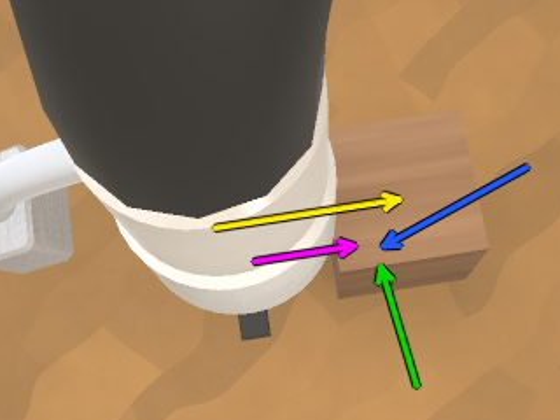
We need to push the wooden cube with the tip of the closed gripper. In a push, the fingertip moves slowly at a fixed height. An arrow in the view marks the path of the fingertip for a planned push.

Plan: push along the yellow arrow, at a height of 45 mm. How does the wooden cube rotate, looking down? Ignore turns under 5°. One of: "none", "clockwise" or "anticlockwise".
none
